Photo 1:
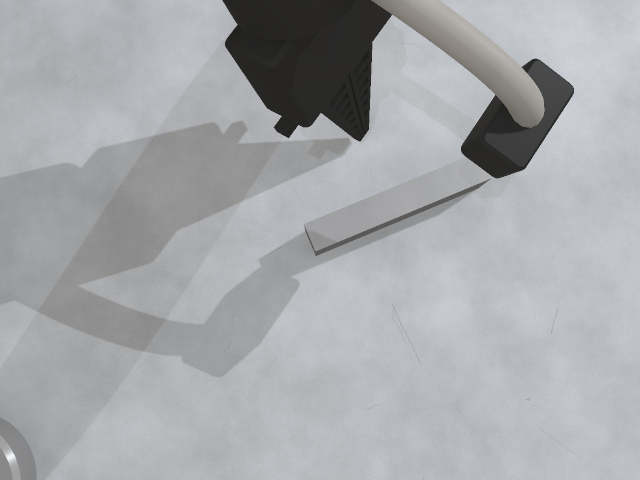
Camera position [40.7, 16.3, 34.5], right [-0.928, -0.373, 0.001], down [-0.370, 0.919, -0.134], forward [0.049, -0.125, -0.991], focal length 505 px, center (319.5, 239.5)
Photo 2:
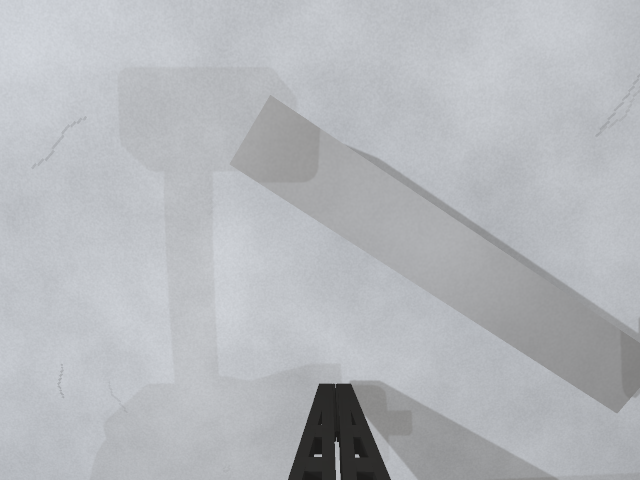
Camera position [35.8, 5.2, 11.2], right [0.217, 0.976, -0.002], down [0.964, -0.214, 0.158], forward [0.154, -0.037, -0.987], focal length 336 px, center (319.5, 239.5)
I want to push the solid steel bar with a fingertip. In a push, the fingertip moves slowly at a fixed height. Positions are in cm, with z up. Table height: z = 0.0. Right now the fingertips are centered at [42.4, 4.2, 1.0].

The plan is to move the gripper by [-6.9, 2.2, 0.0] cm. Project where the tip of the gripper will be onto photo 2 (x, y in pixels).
[358, 166]

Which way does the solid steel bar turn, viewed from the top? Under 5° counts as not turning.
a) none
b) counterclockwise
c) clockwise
c

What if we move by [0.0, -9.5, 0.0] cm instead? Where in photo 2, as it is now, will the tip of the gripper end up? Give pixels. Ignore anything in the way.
[64, 443]
